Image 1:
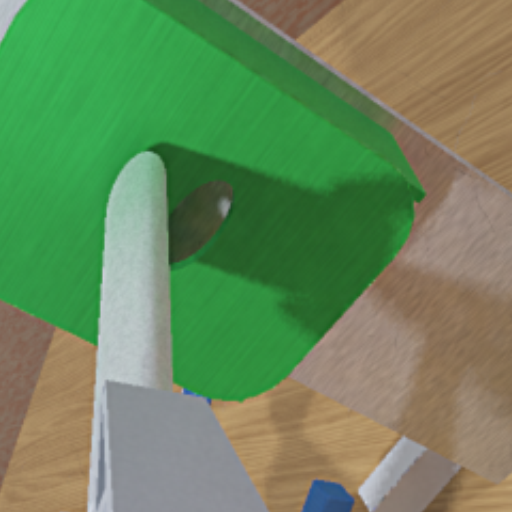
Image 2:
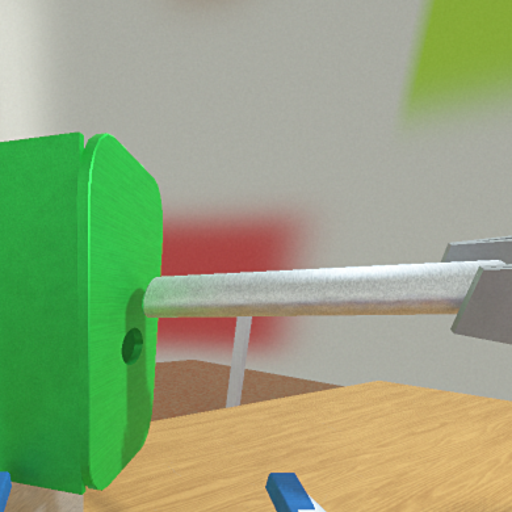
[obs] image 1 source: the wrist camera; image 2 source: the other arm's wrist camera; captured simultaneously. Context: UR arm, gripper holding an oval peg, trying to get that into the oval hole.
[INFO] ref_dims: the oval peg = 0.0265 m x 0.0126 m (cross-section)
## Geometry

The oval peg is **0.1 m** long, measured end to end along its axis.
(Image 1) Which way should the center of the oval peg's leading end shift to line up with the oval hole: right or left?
Right
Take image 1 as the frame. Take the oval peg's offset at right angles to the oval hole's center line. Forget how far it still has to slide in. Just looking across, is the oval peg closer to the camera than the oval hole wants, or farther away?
closer
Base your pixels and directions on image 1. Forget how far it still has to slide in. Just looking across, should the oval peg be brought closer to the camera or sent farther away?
farther away
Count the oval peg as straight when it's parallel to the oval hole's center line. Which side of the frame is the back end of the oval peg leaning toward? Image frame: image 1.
Left
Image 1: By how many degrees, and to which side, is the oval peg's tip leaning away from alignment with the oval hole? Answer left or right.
3.2 degrees, right
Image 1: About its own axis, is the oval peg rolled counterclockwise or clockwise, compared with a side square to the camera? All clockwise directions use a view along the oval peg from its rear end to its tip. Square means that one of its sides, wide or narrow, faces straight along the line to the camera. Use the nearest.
Clockwise
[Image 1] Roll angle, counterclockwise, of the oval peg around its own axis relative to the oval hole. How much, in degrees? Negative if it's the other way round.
16.3
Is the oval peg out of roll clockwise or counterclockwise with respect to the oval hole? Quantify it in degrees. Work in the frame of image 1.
Counterclockwise, 16.3 deg
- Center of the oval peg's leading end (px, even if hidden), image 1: [135, 201]
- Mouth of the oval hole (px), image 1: [194, 226]
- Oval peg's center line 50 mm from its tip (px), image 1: [133, 326]
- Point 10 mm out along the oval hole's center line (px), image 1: [198, 247]
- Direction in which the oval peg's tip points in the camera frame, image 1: [-0.01, -0.68, 0.74]
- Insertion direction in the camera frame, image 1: [-0.07, -0.67, 0.74]
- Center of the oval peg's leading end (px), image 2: [152, 297]
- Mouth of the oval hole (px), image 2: [133, 346]
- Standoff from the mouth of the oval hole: 6.5 mm
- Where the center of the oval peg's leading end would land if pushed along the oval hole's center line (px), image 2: [135, 296]
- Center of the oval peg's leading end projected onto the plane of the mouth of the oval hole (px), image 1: [134, 188]
